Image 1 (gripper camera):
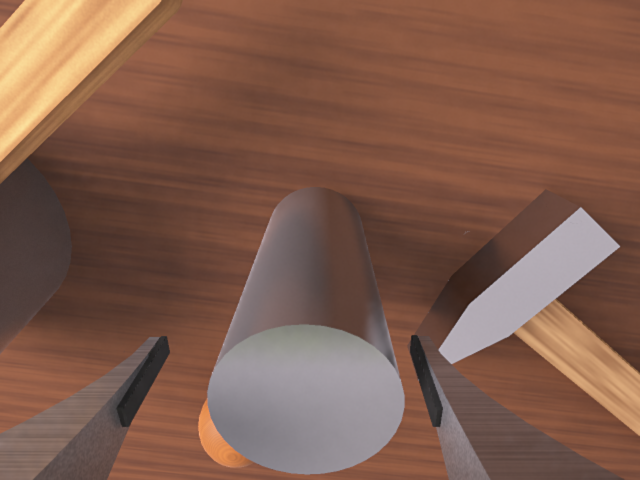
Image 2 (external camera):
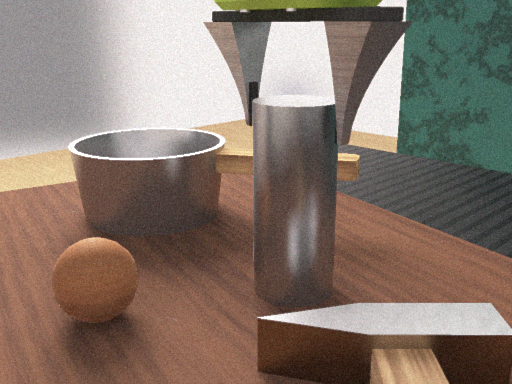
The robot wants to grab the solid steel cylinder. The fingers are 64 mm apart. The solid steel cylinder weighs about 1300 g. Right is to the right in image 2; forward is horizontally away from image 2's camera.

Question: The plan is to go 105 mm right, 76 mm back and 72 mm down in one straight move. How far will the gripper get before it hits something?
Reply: About 19 mm
